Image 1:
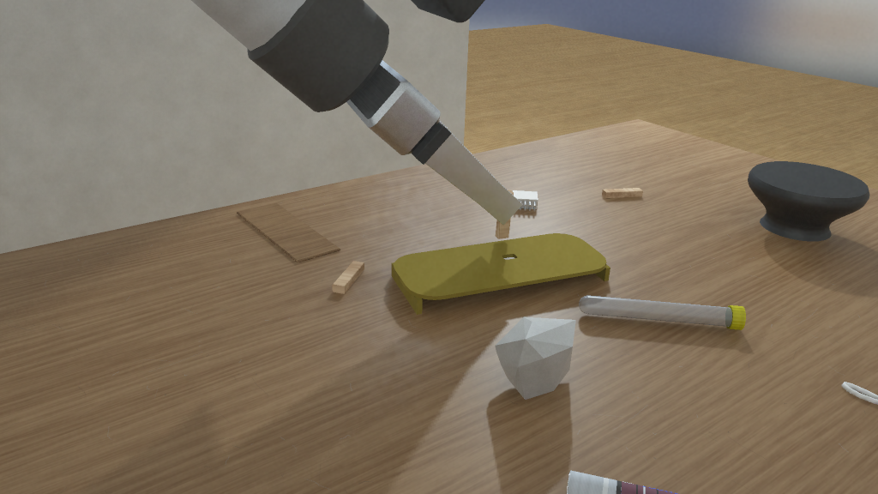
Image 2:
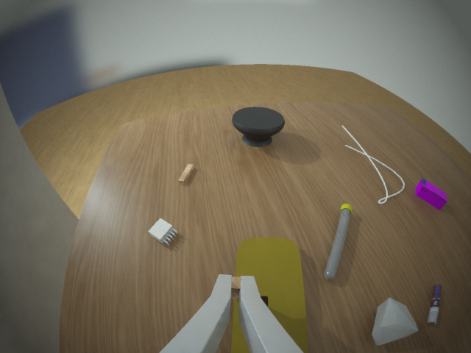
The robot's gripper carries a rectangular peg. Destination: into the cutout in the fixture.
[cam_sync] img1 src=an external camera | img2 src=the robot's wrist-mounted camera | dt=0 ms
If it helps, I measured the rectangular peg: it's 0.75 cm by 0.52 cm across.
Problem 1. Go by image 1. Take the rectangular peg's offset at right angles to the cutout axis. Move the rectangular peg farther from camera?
No
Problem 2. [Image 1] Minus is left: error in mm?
-5.6 mm
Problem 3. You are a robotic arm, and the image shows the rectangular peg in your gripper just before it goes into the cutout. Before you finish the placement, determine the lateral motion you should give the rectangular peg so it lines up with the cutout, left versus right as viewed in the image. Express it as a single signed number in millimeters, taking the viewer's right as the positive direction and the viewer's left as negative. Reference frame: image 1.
+5.6 mm
